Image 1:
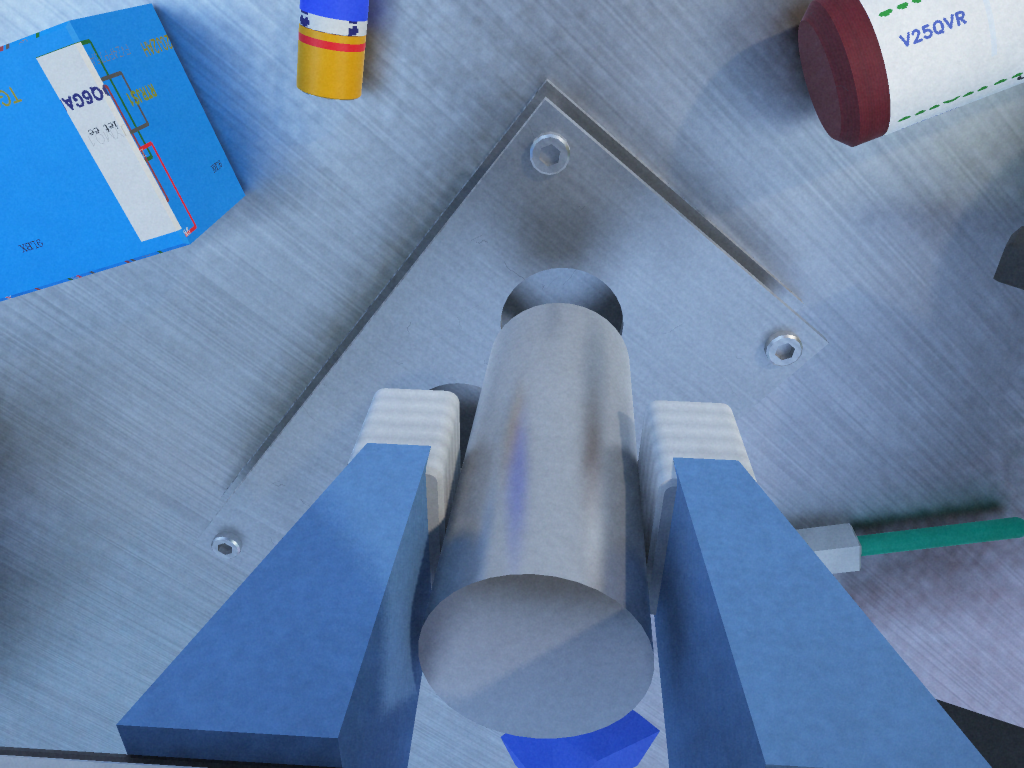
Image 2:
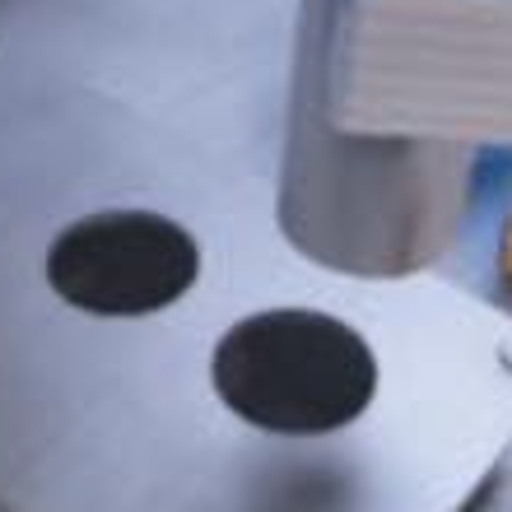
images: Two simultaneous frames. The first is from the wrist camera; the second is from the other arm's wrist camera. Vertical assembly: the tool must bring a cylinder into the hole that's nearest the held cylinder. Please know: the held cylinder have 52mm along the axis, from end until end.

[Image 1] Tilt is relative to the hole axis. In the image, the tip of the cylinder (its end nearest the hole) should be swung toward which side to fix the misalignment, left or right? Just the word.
left
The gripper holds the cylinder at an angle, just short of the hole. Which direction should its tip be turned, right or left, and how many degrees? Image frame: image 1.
Left, 2 degrees
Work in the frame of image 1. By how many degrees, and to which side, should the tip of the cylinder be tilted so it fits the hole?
2° to the left
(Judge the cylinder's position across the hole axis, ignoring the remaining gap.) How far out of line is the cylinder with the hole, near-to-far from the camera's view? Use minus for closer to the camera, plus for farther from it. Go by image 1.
-5.9 mm
